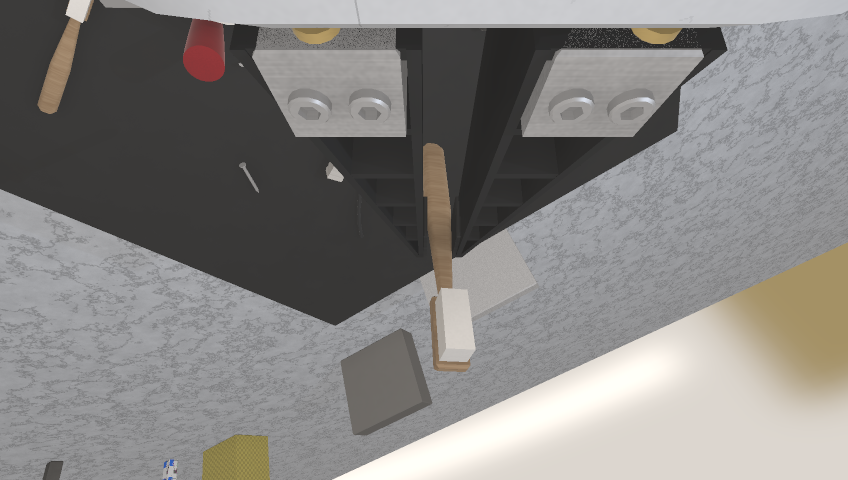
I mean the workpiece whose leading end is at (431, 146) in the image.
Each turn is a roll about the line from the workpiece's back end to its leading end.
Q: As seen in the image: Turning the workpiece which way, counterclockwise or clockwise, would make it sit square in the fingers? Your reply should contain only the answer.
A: Counterclockwise

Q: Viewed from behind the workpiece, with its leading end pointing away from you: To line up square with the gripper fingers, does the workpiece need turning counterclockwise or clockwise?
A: Counterclockwise

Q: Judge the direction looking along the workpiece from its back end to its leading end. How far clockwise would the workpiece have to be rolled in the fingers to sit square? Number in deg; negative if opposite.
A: -11
